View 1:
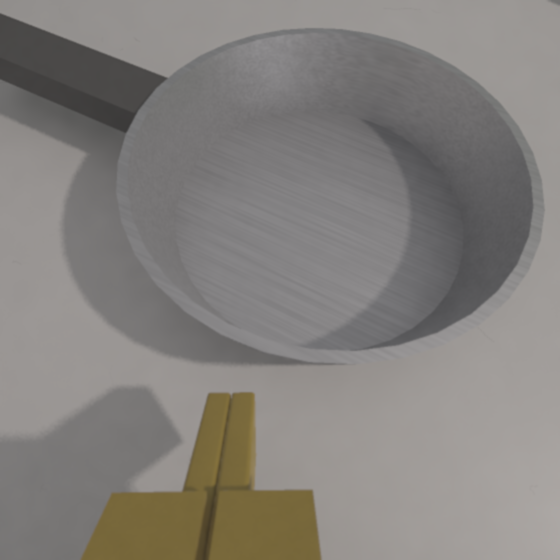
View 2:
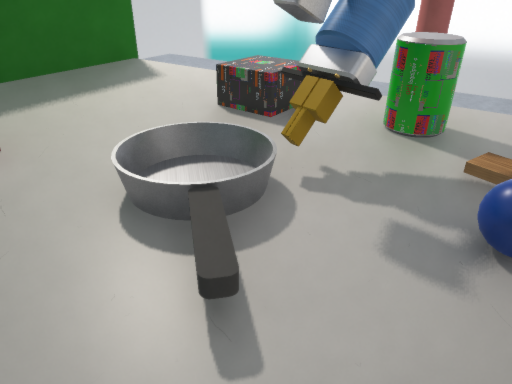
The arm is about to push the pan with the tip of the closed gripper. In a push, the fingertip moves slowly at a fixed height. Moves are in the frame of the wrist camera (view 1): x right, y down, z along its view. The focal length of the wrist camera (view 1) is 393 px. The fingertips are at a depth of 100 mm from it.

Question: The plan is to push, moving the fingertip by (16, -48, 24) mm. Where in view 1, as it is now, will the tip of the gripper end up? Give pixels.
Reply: (291, 243)

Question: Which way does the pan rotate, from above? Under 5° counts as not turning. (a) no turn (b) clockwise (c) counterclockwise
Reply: a
